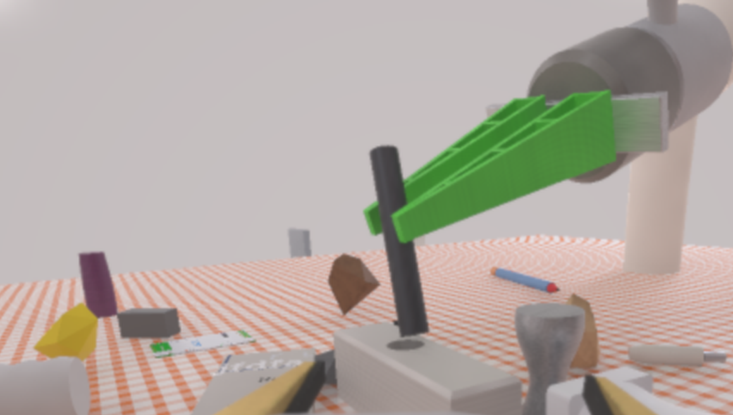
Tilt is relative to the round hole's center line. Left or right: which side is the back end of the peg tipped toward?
Left
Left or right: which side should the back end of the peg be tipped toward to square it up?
Right
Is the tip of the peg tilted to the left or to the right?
The tip is tilted to the right.
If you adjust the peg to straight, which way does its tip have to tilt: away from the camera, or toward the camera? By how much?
Away from the camera, 19.1 degrees
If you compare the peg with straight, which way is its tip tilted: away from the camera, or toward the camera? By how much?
Toward the camera, 19.1 degrees
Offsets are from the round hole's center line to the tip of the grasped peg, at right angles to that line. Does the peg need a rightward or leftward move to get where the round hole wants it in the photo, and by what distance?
Leftward, 4.0 mm
